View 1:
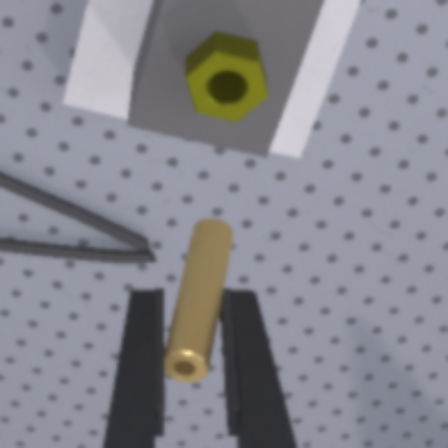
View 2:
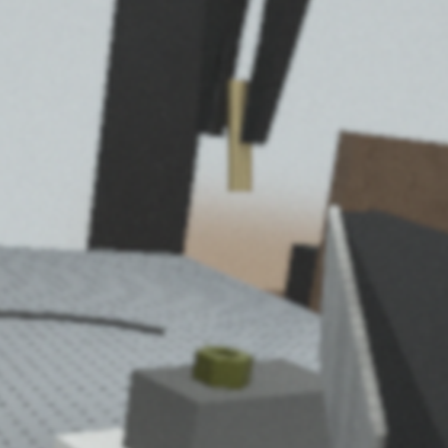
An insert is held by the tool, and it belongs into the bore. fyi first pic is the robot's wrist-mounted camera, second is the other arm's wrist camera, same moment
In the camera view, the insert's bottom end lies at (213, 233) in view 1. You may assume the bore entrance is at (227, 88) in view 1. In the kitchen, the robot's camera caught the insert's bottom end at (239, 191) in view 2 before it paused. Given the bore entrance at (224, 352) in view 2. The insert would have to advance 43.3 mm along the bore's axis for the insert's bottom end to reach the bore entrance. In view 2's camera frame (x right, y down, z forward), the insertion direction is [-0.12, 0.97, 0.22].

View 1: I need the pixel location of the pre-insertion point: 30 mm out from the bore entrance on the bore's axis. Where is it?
(229, 183)
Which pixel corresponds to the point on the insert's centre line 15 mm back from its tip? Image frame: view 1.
(199, 300)
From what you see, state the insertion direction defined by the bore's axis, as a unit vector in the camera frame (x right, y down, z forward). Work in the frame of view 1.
[0.06, -0.45, 0.89]
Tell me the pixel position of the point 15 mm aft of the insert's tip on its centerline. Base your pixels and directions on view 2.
(239, 133)
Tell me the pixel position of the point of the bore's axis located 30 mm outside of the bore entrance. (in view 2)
(241, 243)
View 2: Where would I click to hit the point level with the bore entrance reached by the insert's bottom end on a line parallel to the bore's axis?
(216, 349)
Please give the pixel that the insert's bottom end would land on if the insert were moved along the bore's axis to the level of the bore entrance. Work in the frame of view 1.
(212, 89)
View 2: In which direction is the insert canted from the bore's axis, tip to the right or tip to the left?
right
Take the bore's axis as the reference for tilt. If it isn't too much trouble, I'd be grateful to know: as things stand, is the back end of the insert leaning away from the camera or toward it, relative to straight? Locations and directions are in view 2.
Away
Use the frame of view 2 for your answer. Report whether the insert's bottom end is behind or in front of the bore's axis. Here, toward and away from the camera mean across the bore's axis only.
behind
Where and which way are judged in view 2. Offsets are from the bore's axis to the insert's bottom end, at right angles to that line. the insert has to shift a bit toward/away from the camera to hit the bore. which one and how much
toward, 1.5 mm
